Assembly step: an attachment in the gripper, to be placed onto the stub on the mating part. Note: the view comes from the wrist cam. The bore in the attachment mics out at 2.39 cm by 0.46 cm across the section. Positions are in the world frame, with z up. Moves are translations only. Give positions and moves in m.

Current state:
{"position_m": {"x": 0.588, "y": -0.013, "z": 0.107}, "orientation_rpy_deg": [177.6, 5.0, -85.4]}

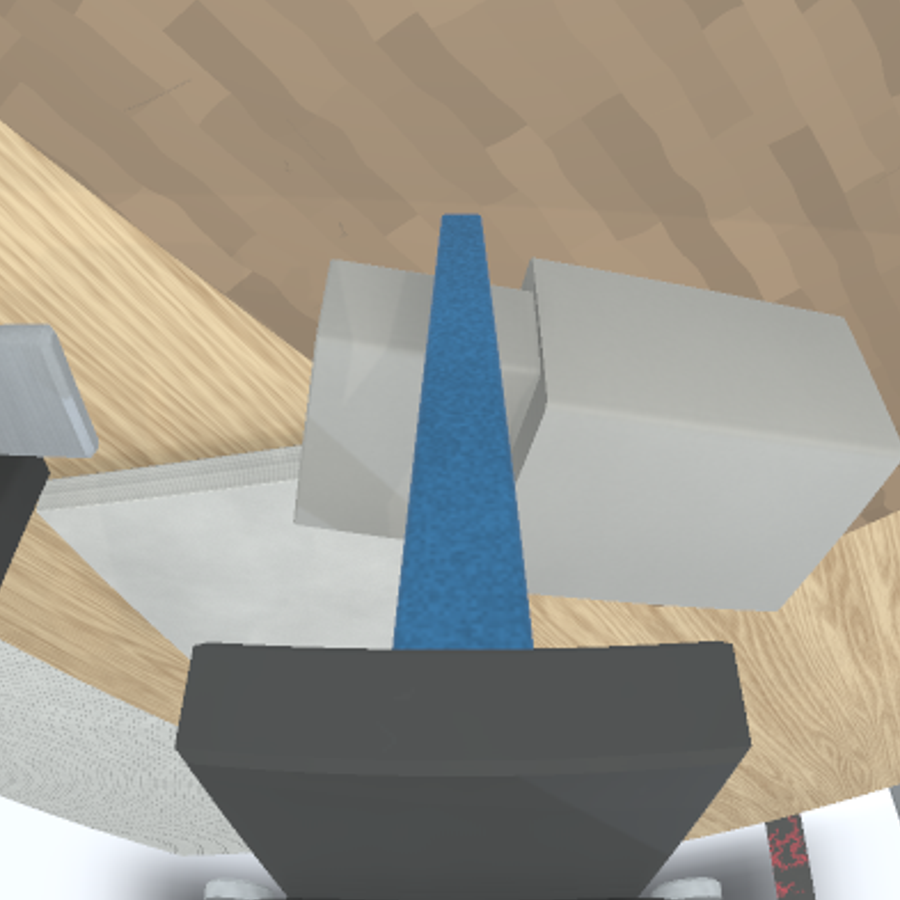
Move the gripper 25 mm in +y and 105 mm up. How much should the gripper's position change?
{"x": 0.000, "y": 0.025, "z": 0.105}
